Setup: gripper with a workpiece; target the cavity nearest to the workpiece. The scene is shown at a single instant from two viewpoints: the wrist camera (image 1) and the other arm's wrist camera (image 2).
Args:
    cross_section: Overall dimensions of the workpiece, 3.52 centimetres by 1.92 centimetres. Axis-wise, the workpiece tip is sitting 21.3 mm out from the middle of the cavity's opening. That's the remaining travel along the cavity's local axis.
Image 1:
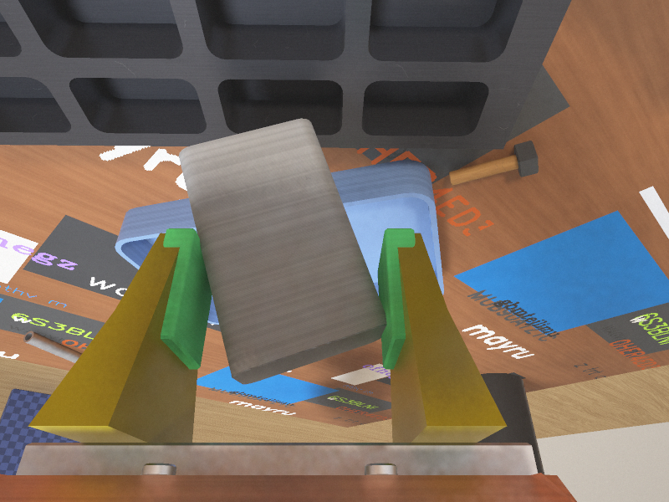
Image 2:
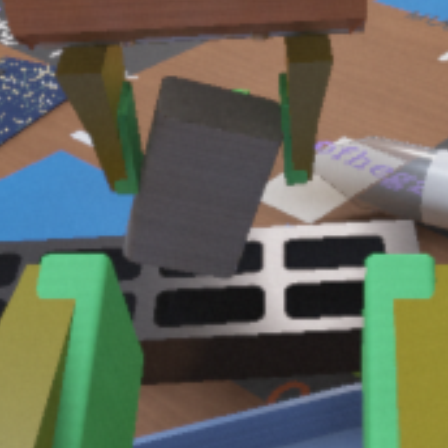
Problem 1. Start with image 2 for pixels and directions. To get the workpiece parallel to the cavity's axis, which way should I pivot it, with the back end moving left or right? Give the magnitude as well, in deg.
left, 17.4 deg

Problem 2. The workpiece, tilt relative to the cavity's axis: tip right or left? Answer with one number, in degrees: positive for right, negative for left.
-17.4

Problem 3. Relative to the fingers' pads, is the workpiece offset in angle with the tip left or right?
left

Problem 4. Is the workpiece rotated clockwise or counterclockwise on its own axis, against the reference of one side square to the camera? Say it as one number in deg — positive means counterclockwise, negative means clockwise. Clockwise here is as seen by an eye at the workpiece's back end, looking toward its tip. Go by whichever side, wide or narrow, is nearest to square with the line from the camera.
8.6

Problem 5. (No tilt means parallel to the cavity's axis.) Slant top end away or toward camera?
away

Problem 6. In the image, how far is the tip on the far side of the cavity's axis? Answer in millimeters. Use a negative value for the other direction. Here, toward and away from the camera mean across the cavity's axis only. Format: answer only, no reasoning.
3

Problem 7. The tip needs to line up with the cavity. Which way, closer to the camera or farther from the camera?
closer
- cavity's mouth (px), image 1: (282, 109)
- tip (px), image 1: (250, 154)
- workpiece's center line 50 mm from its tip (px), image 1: (304, 327)
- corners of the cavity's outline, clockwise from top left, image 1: (214, 79), (343, 80), (341, 135), (228, 134)
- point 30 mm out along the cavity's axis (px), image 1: (275, 184)
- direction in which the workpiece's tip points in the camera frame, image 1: [-0.32, -0.88, 0.35]
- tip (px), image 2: (180, 249)
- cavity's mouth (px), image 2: (209, 305)
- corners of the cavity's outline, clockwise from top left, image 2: (156, 289), (265, 284), (265, 322), (151, 328)
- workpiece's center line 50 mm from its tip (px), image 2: (217, 127)
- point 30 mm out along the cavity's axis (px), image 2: (200, 229)
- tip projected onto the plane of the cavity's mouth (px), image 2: (188, 302)
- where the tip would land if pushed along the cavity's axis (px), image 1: (257, 102)

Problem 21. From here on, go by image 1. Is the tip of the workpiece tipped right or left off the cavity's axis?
left

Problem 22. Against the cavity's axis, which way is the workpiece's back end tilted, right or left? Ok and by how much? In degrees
right, 20.5 deg

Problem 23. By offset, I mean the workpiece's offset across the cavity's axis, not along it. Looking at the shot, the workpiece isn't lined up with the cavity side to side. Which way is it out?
Left
